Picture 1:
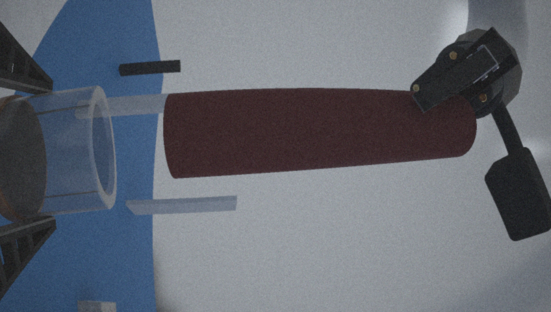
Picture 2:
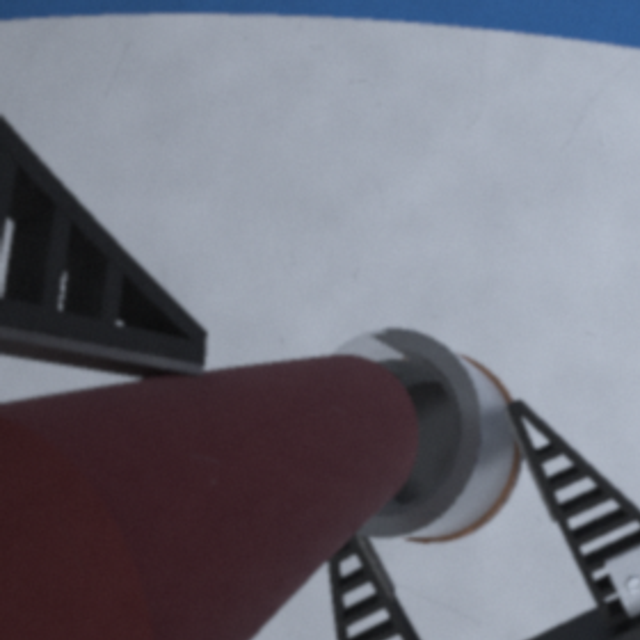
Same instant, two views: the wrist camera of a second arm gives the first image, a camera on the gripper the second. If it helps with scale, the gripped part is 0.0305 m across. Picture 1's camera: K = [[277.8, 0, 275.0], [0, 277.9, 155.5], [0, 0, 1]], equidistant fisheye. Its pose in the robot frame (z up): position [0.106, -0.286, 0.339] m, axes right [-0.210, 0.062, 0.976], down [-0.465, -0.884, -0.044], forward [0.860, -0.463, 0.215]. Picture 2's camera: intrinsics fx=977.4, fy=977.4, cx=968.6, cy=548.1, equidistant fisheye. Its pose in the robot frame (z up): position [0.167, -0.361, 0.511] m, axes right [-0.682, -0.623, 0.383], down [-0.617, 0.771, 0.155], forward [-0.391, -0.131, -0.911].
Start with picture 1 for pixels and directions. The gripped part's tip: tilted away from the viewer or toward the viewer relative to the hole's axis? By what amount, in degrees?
away, 14°
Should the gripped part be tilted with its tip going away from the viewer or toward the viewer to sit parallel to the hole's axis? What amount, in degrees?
toward, 14°
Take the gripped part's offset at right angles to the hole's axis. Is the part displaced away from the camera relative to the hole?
No
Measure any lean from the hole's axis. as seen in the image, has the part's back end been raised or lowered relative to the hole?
it's been lowered.
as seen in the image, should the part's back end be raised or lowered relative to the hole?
it should be raised.
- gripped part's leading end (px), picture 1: (173, 136)
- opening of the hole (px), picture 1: (104, 147)
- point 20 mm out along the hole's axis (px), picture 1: (156, 141)
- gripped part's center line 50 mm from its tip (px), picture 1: (309, 128)
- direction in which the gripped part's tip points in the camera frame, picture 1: [-0.99, 0.06, -0.16]
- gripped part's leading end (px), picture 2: (342, 436)
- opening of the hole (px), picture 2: (384, 431)
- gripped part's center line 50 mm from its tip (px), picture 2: (263, 475)
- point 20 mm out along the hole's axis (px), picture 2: (352, 421)
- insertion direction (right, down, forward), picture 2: [-0.26, -0.02, 0.97]
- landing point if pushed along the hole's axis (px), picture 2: (385, 447)
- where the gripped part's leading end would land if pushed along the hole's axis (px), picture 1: (102, 144)
